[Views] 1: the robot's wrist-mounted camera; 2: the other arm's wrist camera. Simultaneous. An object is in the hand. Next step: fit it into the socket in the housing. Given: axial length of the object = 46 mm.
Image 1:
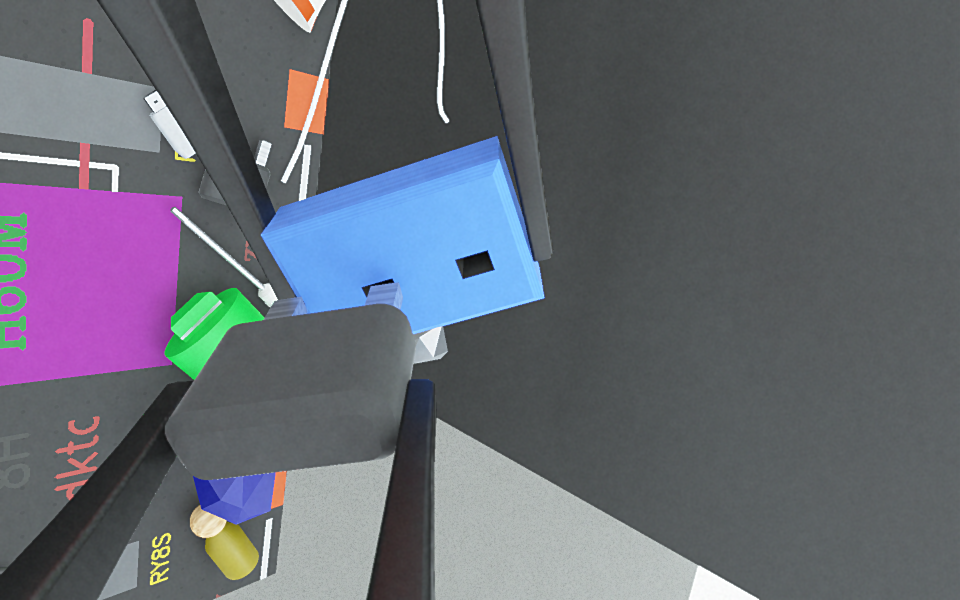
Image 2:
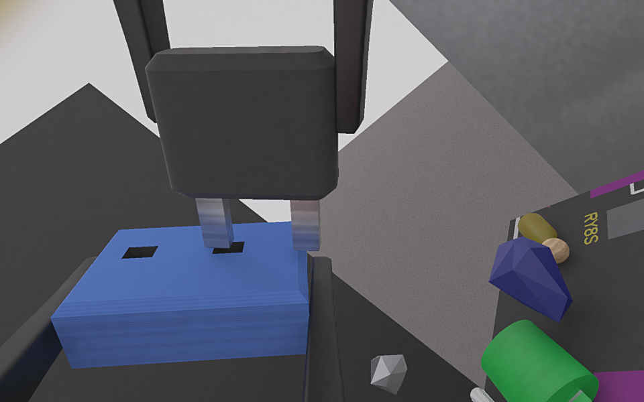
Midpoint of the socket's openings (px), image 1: (427, 278)
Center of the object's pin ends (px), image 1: (339, 298)
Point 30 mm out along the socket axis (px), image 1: (414, 364)
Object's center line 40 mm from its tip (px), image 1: (288, 422)
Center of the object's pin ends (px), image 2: (263, 246)
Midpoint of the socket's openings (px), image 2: (184, 249)
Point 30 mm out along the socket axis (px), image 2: (160, 134)
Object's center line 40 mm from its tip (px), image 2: (244, 80)
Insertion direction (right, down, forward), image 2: [0.03, 0.90, 0.44]
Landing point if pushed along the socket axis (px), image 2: (263, 250)
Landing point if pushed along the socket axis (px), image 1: (340, 294)
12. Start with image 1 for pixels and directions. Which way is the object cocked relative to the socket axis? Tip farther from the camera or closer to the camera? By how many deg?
Farther, 1.1°
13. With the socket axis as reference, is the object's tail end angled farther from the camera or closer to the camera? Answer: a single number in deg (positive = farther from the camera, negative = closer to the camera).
-1.1
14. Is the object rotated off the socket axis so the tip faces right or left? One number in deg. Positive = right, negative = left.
0.8
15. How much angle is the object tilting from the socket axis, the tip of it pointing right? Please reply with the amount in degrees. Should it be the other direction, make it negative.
0.8
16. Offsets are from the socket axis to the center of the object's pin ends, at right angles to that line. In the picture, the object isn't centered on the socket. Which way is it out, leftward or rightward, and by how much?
Leftward, 18 mm
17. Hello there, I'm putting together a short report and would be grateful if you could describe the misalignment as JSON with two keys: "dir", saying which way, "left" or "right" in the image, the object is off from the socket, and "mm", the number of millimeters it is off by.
{"dir": "left", "mm": 18}
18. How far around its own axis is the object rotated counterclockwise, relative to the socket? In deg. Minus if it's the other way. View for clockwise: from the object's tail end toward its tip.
-8.6
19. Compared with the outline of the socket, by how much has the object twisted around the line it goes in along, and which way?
Clockwise, 8.6°.
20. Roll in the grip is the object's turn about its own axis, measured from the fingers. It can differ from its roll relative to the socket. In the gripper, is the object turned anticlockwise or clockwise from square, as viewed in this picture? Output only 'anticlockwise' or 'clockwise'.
anticlockwise
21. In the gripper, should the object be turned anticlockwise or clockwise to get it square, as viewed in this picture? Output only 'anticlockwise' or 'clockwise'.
clockwise
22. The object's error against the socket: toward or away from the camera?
Away
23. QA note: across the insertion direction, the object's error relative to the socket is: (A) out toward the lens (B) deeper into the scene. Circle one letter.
B
